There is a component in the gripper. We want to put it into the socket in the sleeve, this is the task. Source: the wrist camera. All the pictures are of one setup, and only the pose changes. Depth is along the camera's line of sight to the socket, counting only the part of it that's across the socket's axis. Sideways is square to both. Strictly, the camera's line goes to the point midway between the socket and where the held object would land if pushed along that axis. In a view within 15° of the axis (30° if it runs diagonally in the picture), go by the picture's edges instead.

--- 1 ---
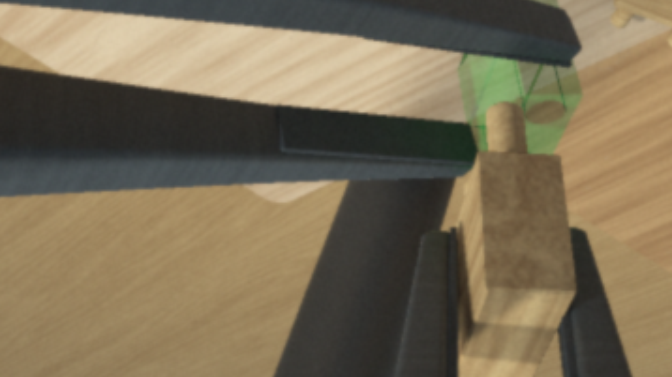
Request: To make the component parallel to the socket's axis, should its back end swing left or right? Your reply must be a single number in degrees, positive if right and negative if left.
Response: 6
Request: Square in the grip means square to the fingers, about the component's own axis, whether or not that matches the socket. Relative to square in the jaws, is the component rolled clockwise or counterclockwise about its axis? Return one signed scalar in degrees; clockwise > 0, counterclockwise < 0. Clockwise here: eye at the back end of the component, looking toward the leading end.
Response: 10
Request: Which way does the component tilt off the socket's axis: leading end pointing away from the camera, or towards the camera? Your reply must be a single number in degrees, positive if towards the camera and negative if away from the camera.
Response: -2
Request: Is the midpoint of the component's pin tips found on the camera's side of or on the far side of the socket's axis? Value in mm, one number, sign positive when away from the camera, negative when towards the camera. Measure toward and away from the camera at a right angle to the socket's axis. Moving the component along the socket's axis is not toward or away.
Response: -3.6

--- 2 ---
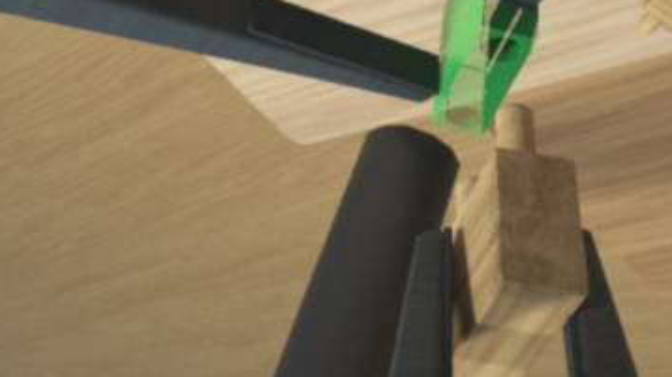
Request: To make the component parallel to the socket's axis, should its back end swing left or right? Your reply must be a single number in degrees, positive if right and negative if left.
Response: -5
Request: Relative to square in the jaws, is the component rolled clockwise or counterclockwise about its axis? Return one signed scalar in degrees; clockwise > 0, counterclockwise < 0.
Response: 18
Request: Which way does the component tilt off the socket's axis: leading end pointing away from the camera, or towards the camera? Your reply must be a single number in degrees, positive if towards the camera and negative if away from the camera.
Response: -2
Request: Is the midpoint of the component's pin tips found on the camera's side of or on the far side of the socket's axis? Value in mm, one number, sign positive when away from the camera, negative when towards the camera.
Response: 1.0

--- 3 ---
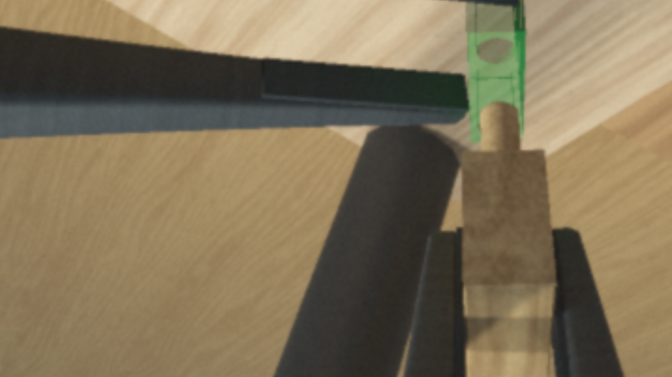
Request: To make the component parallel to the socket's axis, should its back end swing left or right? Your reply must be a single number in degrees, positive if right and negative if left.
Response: 0
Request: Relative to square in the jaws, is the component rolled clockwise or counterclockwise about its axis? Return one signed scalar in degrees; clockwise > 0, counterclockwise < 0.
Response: 0
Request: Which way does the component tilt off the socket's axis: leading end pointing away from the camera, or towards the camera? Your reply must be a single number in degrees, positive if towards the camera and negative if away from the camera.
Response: 0
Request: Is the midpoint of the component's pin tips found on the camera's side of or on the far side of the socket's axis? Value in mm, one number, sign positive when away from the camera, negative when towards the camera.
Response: 0.0

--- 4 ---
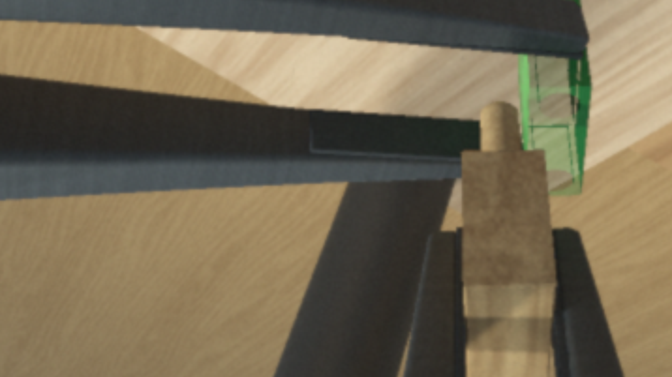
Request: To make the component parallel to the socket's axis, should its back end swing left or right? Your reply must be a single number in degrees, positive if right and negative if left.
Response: 0
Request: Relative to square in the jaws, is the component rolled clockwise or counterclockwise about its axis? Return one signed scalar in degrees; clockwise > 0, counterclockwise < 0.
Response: 0
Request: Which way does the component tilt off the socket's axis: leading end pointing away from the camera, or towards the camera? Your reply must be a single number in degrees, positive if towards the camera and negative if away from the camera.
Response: 0

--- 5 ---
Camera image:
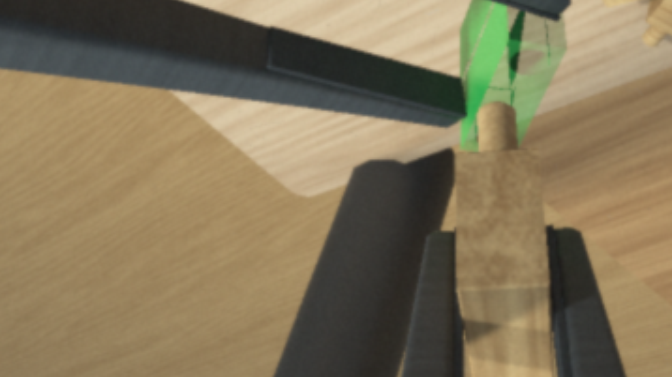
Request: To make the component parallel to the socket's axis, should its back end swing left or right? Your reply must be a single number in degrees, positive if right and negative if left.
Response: 0
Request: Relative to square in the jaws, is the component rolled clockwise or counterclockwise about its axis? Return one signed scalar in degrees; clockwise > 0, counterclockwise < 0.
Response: -3
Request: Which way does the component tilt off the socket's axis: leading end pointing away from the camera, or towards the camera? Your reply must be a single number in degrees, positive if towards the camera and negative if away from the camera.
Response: 0
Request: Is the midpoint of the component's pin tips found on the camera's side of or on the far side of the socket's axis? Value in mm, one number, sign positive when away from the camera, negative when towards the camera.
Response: 3.1

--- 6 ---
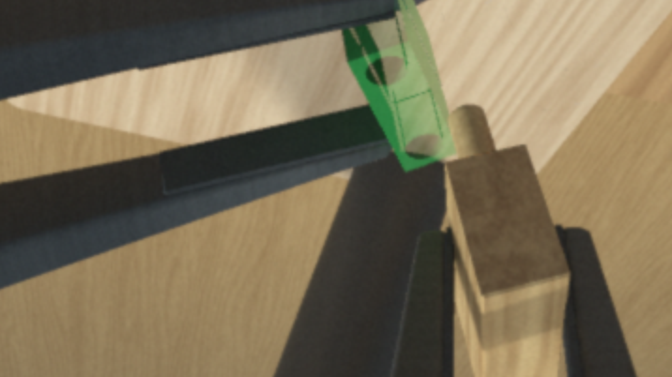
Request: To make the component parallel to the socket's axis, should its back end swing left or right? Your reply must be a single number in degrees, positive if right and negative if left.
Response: -1
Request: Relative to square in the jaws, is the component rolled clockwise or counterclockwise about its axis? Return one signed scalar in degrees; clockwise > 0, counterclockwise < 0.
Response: 0
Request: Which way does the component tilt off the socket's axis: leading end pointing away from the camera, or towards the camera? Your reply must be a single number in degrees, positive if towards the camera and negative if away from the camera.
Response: 2
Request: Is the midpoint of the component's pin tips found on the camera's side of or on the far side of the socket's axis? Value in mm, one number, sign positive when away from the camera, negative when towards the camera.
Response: 11.1

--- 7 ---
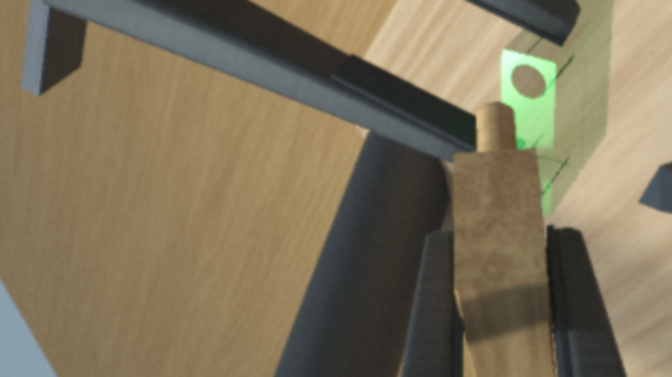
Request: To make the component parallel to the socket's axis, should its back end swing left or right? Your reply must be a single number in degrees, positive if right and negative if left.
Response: -34
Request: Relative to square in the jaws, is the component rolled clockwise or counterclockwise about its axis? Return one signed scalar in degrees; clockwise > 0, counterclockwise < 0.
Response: -4
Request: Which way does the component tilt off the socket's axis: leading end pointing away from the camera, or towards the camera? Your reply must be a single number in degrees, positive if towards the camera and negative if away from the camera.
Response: 5
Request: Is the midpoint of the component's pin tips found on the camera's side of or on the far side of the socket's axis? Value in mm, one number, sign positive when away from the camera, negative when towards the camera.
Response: -1.4

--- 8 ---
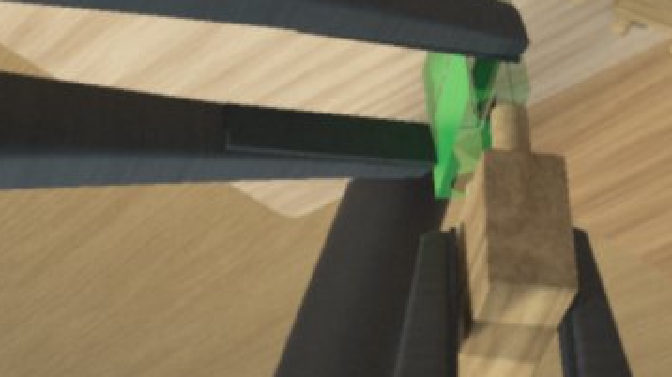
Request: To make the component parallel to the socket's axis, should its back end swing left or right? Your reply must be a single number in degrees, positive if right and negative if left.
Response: 6
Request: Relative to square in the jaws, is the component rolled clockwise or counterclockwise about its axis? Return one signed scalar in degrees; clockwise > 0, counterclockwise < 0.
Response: 12
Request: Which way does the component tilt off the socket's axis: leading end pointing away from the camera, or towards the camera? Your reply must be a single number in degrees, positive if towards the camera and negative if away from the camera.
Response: -2
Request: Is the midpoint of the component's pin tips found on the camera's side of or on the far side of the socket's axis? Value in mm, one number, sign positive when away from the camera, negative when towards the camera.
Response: 0.7
